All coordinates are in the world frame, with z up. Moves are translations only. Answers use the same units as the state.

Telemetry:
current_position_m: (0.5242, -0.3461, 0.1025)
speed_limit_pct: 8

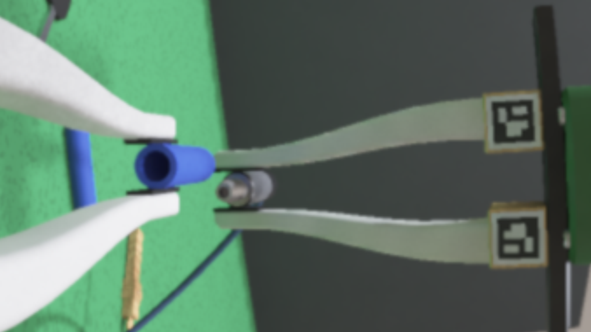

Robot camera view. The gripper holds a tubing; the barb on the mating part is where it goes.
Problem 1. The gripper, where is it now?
(0.5242, -0.3461, 0.1025)

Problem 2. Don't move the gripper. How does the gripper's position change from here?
(0.0000, 0.0000, 0.0000)
